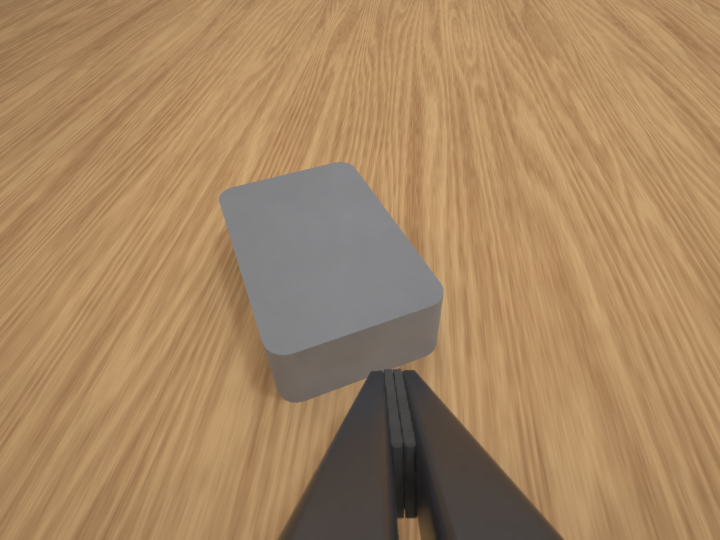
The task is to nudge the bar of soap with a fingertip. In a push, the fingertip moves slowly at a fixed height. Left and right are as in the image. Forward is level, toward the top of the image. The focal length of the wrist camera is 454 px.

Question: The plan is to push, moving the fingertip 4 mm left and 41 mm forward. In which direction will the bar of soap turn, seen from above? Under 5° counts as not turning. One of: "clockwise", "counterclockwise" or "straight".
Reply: counterclockwise

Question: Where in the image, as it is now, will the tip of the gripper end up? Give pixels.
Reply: [375, 290]

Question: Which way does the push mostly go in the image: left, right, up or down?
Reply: up

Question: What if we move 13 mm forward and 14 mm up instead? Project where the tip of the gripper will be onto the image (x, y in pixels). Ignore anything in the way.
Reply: [391, 328]
